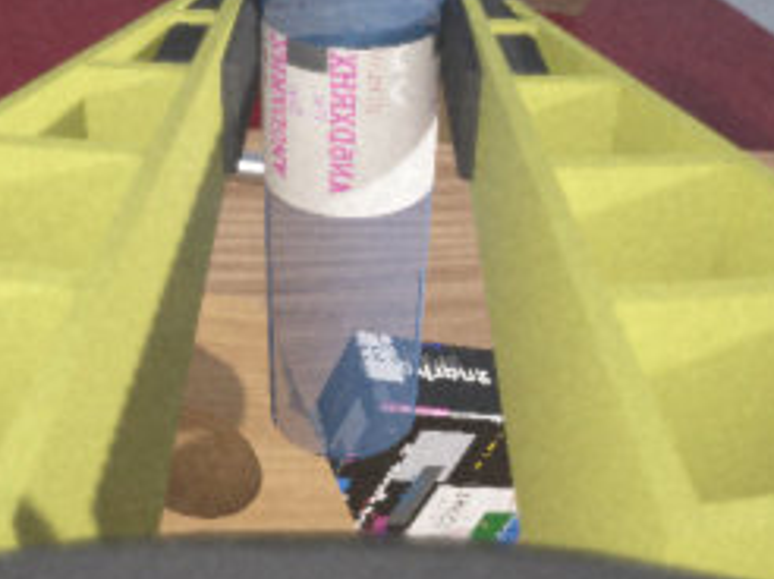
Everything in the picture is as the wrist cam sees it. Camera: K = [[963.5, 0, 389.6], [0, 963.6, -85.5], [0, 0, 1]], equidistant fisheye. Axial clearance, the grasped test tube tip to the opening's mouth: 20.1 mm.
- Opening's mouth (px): (191, 460)
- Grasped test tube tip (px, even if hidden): (342, 411)
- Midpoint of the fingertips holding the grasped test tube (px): (353, 5)
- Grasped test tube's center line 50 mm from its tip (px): (347, 202)
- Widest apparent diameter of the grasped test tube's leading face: 129 px
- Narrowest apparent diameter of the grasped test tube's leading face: 87 px
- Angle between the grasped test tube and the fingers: 90 degrees
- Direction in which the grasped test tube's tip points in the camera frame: [-0.04, 0.96, 0.27]
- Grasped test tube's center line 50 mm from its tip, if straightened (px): (448, 217)
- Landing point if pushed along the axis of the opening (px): (307, 472)

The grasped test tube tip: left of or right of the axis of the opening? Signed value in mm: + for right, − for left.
22

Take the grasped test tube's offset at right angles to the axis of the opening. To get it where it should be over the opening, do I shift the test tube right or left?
left

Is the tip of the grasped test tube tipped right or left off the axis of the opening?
Right

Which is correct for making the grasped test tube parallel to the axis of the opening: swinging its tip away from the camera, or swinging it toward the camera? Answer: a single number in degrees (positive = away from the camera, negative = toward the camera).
-6

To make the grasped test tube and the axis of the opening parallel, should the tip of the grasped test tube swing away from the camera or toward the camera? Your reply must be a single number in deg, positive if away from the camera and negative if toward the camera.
-6

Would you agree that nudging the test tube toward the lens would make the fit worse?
No

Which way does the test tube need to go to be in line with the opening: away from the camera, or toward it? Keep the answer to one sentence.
It needs to go toward the camera.
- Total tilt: 20 degrees
